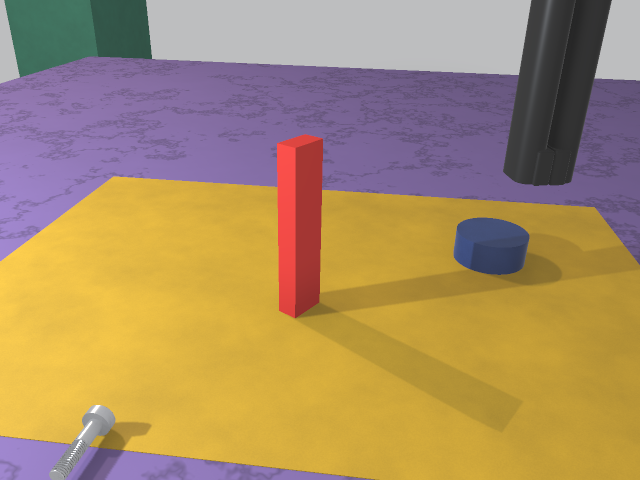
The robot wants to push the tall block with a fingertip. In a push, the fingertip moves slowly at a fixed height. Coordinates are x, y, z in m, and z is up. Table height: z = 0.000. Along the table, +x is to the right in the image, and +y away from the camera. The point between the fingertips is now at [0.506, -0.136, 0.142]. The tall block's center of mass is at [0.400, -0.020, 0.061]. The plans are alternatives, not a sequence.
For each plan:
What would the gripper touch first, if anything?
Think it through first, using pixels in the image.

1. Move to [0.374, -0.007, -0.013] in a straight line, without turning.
Path of the gripper's tip: [536, 176] to [265, 311]
Height above the table: 0.142 m to -0.013 m
After 0.170 m, a finger hits the tall block at [295, 156].
Answer: The tall block

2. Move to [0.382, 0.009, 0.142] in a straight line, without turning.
Path of the gripper's tip: [536, 176] to [274, 97]
Height above the table: 0.142 m to 0.142 m
Nothing is in the way.
Answer: Nothing
